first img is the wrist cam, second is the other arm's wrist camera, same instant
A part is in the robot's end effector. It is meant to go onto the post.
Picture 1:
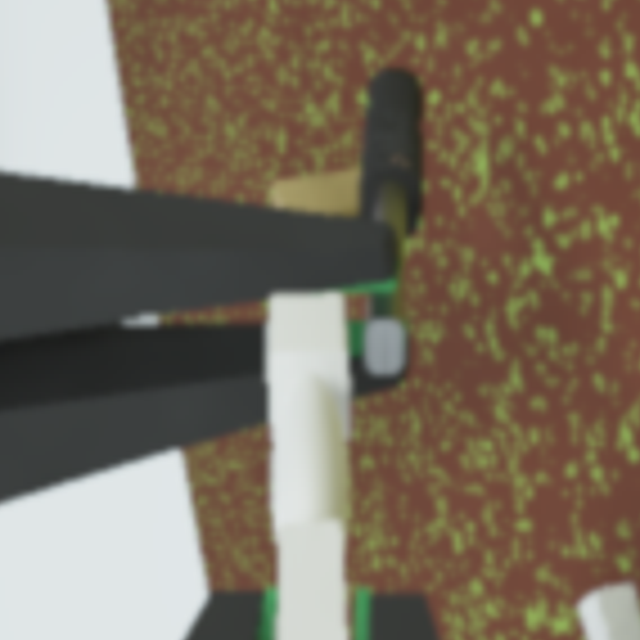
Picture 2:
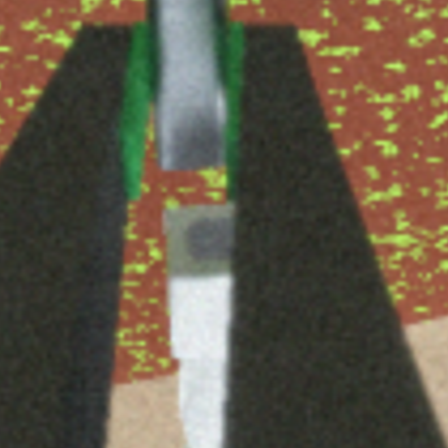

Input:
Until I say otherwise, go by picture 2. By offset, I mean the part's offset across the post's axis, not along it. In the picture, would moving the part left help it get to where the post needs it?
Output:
Yes
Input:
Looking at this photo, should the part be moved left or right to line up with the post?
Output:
It should be moved left.
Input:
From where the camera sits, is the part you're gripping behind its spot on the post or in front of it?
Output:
In front
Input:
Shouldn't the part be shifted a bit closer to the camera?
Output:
No
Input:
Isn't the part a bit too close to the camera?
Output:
Yes
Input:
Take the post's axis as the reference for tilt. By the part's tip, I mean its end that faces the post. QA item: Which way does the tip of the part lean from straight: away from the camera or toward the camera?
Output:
The tip leans 4° toward the camera.
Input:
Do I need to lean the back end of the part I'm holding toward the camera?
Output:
Yes.
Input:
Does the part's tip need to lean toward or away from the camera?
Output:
It needs to lean away from the camera.
